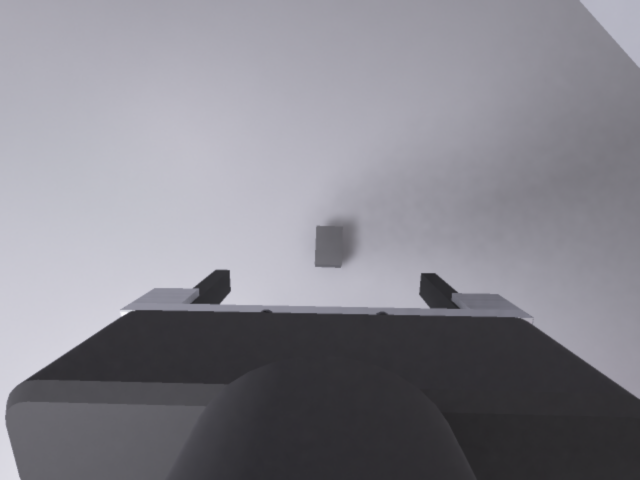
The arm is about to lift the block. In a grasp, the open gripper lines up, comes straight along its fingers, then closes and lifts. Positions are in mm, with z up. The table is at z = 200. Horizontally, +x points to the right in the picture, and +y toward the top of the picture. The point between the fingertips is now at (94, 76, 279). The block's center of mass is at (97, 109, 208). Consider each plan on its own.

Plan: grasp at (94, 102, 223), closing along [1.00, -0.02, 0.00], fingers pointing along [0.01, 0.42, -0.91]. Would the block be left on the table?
Yes

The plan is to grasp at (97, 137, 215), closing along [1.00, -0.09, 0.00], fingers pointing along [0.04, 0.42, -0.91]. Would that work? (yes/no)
no

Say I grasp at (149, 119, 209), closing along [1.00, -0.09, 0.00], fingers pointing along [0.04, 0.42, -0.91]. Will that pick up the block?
No.
